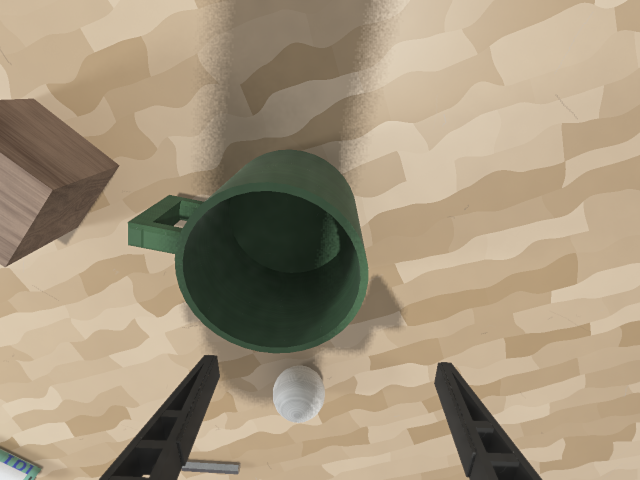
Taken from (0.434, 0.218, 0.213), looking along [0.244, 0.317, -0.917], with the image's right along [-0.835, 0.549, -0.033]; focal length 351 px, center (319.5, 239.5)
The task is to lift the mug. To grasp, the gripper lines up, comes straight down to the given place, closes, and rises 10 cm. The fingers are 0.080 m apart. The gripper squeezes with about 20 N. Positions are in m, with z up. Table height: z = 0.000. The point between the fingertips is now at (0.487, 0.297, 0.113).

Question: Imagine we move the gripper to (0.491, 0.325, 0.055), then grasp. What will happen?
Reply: A finger hits the mug on the way in.
